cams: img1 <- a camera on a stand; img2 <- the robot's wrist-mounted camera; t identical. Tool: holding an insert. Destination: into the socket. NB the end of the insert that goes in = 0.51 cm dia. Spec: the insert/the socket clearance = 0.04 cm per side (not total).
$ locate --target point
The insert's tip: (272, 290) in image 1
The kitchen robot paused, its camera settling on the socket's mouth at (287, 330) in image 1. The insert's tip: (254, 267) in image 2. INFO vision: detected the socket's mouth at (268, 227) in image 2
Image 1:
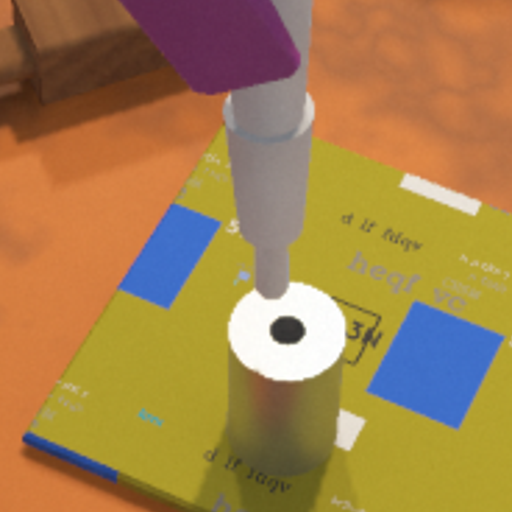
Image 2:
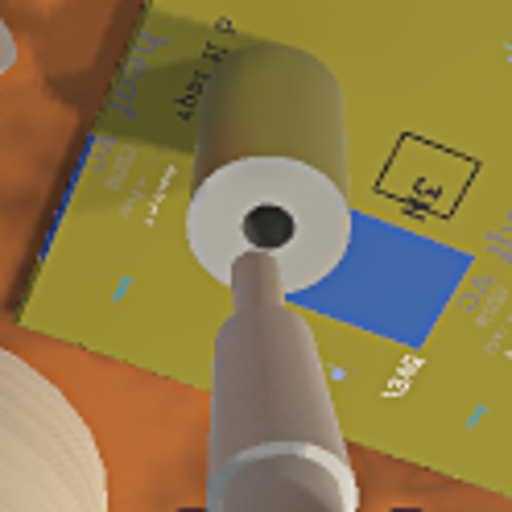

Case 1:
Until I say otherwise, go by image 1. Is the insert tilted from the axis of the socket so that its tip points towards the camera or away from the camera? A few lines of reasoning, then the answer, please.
If it were straight, the insert would be seen about 36° from end-on
It's seen about 40° from end-on
Its back end leans 40 - 36 = 4° away from the camera, so its tip points towards the camera
Final answer: Towards
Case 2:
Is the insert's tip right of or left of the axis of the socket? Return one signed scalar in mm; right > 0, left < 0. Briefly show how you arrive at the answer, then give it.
Tip at (272, 290), socket at (287, 330)
Gap along the axis ≈ 12.0 mm
Pushed straight in, it lands at (270, 336)
Its miss has a component of 16.9 px left
Scale that way ≈ 6.49 px/mm
Offset = 16.9 / 6.49 = 2.6 mm
Final answer: -2.6
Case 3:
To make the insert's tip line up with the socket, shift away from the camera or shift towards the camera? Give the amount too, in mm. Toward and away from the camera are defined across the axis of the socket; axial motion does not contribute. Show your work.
Image 1: tip at (272, 290), socket at (287, 330)
Image 2: tip at (254, 267), socket at (268, 227)
Let g be the gap along the axis, d the offset away from image 1's camera, and s the offset to the right in image 1
s ≈ -2.6 mm
In image 1 it looks 5.8 mm out along the axis: 0.57 g + 0.82 d = 5.8
In image 2 it looks -1.3 mm across the axis (right is positive): 1.0 d + 0.03 s = -1.3
Solving: g = 11.9 mm, d = -1.2 mm
Final answer: 1.2 mm away
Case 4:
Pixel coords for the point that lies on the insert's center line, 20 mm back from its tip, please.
(270, 199)
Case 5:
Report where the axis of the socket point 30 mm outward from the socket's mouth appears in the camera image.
(293, 211)
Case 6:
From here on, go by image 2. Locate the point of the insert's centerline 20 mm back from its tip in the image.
(267, 377)
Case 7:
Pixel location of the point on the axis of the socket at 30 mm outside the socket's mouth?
(263, 394)
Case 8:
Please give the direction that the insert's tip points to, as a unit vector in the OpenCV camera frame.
[0.00, -0.57, 0.82]
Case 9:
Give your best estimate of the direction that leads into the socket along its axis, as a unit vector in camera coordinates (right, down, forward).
[0.08, -0.61, 0.79]
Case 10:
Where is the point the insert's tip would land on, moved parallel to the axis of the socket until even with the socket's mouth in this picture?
(257, 206)
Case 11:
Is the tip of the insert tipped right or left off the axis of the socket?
Left
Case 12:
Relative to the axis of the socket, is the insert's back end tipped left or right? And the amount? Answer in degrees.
5 degrees right
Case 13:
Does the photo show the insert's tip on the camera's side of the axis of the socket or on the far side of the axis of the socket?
Camera's side
